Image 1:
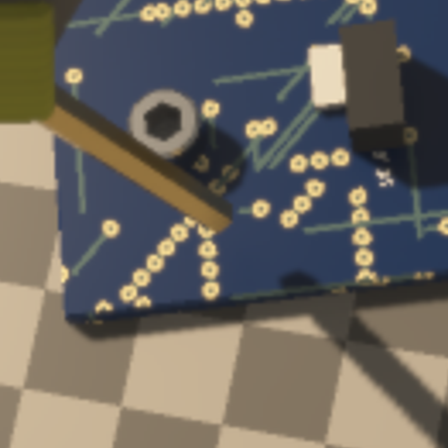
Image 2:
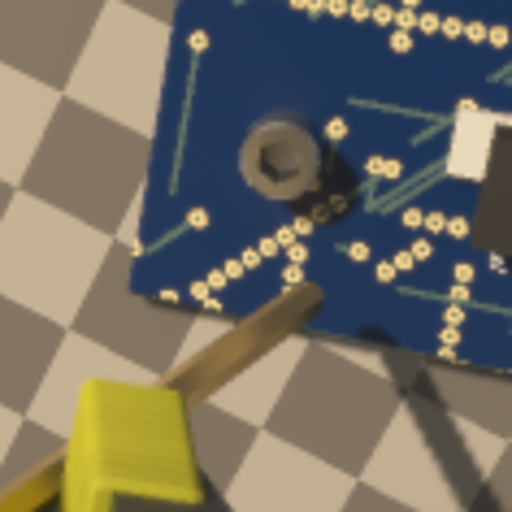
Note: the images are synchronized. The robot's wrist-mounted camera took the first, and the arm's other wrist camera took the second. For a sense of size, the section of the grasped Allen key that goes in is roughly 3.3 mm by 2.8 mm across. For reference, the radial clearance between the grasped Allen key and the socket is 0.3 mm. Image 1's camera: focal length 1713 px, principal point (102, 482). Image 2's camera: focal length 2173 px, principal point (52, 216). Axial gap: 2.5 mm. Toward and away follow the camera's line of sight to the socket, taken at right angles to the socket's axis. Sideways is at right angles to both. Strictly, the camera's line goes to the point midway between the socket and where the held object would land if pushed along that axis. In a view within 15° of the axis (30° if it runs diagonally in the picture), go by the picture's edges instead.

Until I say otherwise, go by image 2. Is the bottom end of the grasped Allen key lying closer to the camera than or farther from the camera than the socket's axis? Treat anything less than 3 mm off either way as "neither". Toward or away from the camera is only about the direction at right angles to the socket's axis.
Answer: Farther
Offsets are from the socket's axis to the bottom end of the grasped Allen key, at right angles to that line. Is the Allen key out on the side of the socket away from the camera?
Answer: Yes
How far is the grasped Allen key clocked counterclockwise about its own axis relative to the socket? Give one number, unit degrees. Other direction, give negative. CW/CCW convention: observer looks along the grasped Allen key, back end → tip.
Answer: -2
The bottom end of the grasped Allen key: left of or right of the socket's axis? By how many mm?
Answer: Right, 6.3 mm
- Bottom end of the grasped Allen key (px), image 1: (218, 216)
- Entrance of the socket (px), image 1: (163, 121)
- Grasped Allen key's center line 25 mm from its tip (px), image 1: (93, 134)
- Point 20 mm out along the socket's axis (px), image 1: (122, 33)
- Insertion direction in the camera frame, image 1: [0.20, 0.15, 0.97]
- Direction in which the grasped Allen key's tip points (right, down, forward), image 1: [0.44, 0.11, 0.89]
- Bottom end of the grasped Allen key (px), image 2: (308, 298)
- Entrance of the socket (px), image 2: (279, 162)
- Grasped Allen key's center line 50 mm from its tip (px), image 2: (34, 496)
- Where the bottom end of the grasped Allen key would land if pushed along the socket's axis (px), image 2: (311, 289)
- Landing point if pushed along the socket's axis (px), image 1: (221, 224)
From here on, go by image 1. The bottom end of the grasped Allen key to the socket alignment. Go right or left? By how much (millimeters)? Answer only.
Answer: Left, 1.0 mm
